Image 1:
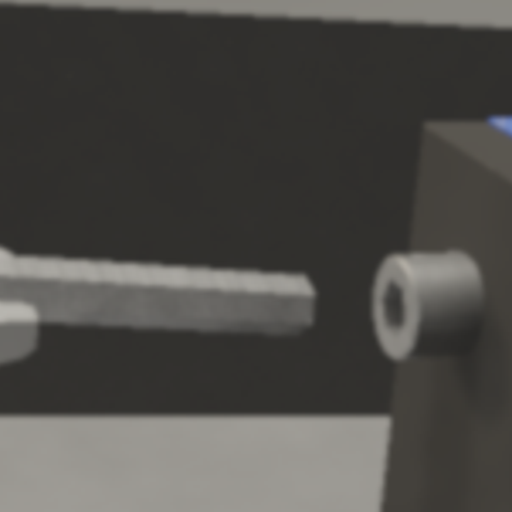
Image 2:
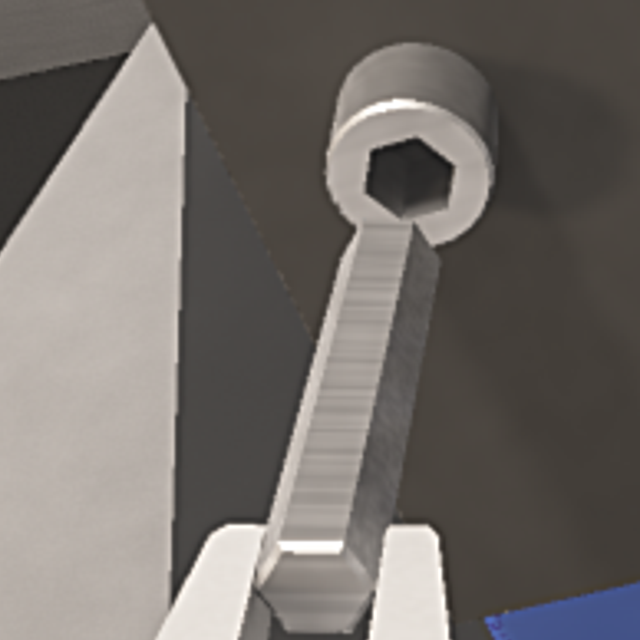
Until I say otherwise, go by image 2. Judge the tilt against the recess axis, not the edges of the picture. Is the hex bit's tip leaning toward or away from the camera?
It's leaning away from the camera.
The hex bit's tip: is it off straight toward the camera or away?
Away, by 6.7°.
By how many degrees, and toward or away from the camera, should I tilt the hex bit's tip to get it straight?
6.7 degrees, toward the camera.
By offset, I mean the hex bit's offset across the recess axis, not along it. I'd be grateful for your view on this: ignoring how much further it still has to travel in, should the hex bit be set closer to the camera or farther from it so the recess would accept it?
farther
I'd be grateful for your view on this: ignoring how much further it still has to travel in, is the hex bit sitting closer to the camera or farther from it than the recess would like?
closer
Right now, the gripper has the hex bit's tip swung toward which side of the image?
Right
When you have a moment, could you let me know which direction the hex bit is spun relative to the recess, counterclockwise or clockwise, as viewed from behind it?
Clockwise
